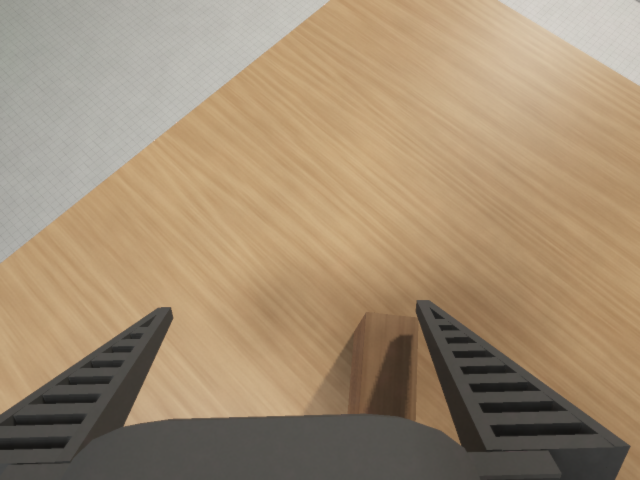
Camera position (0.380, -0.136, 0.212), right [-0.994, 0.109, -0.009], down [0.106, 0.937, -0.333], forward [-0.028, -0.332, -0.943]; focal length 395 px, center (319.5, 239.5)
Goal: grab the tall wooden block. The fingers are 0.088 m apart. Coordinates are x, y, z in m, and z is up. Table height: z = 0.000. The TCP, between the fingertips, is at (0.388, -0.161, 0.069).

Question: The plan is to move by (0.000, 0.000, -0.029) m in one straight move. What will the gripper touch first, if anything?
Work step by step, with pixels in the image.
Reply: Path of the gripper's tip: (294, 309) to (298, 320)
Height above the table: 0.069 m to 0.040 m
After 0.007 m, a finger hits the tall wooden block at (413, 318).
Answer: The tall wooden block

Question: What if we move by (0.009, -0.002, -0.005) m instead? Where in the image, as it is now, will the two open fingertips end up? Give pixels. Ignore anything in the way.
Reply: (154, 312) and (389, 305)

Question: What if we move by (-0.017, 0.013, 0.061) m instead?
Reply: (149, 320) and (576, 308)
